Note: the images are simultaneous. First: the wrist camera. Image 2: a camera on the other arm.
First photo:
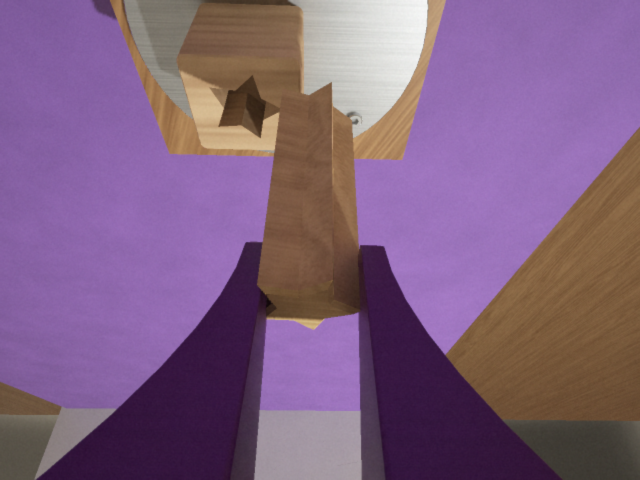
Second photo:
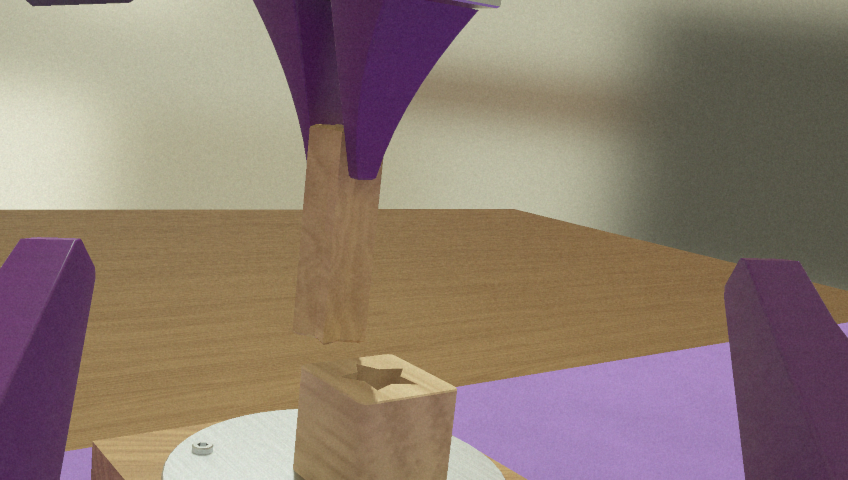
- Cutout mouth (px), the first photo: (245, 108)
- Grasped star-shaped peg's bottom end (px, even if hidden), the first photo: (313, 112)
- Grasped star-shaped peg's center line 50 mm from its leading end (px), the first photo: (306, 272)
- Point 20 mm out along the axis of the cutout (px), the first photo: (235, 157)
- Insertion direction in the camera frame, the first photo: [0.01, -0.81, 0.58]
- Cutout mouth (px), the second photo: (378, 376)
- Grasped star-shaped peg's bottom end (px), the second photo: (330, 336)
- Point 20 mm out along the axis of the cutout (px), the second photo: (386, 303)
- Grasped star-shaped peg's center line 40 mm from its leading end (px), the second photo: (344, 193)
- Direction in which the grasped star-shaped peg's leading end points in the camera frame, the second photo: [-0.11, 0.98, 0.18]
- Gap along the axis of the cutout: 6 mm
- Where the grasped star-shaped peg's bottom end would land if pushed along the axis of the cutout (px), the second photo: (328, 355)
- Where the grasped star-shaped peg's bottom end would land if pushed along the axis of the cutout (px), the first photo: (313, 99)

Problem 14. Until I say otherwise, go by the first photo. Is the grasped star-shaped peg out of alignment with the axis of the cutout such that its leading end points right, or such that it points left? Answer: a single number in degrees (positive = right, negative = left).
1

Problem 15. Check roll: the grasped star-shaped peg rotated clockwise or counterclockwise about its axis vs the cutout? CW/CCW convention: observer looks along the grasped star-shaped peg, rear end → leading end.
Clockwise

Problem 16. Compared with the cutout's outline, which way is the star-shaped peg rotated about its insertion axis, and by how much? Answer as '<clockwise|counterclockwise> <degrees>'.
clockwise 7

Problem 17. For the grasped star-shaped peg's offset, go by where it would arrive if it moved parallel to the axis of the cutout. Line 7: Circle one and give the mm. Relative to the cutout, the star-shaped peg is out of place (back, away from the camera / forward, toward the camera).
Forward, toward the camera, 7 mm

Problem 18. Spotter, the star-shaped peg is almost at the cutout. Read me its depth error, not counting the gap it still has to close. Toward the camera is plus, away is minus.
+7 mm

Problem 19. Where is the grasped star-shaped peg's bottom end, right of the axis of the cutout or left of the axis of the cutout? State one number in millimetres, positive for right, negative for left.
19

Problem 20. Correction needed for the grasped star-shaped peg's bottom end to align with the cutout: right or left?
Left
